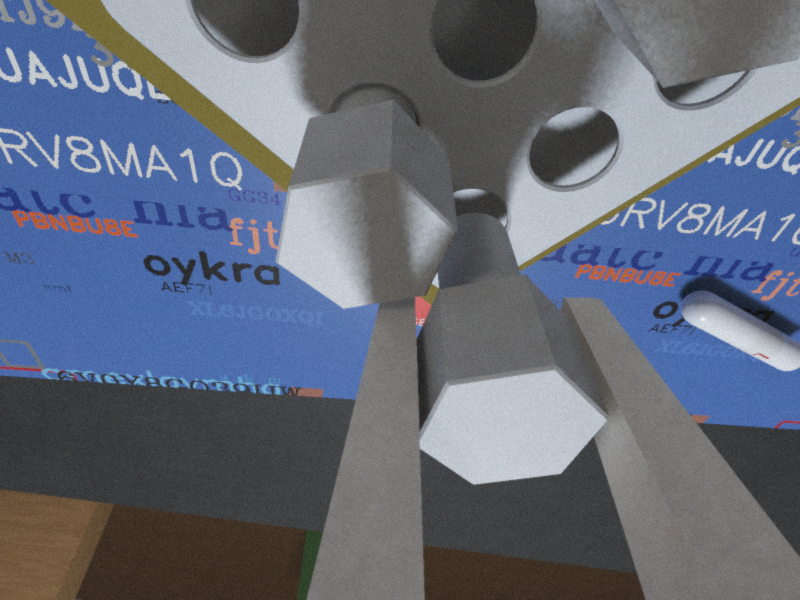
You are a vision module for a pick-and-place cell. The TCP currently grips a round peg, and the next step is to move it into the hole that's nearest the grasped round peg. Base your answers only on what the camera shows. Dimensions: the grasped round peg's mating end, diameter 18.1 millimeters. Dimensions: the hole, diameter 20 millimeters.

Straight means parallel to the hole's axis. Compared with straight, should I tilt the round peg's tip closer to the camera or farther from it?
Closer to the camera.
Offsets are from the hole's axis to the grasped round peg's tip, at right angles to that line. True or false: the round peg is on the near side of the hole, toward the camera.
False
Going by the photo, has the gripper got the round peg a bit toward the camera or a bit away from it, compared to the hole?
A bit away from the camera, 1 mm.
